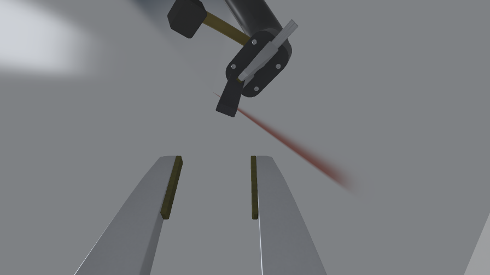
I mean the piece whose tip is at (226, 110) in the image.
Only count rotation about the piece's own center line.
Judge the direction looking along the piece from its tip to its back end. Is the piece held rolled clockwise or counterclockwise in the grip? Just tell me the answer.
Counterclockwise

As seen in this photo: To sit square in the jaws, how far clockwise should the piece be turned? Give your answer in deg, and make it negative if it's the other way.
19.5
